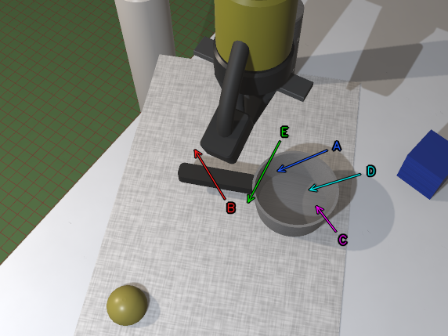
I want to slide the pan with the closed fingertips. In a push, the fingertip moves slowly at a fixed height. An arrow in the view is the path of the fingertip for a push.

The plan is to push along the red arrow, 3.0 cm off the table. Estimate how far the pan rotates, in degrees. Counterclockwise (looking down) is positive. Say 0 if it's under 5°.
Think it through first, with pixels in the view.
The push goes from [224, 198] to [195, 150].
In the view, it goes mostly up.
The center of mass is at [287, 196]. Projected to the push's height, it's at [288, 191].
The push's line passes left of the center of mass.
Pushing up, left of the center of mass, turns it clockwise.
Answer: -23
